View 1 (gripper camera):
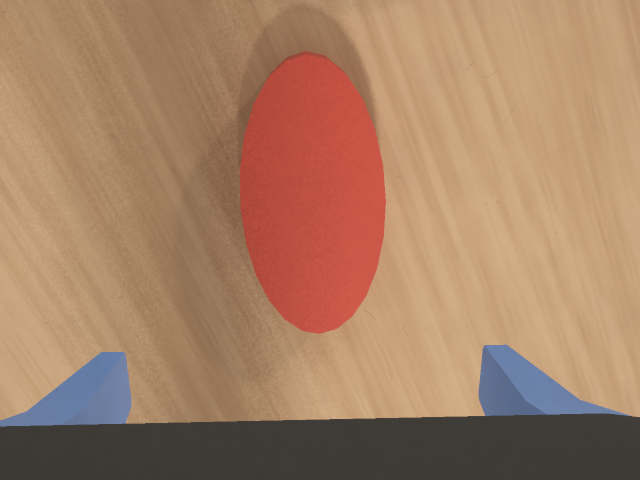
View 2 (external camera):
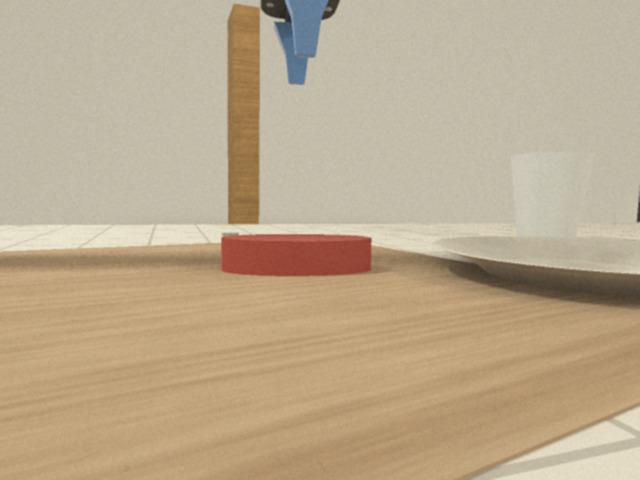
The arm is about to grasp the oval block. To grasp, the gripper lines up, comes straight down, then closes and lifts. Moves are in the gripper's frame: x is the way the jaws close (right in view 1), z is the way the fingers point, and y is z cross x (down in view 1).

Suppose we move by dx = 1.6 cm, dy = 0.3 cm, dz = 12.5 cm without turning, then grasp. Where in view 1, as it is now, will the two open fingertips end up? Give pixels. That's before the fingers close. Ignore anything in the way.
(258, 202) and (431, 200)

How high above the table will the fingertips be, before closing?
0.9 cm

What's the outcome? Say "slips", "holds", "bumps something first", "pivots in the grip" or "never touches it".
bumps something first
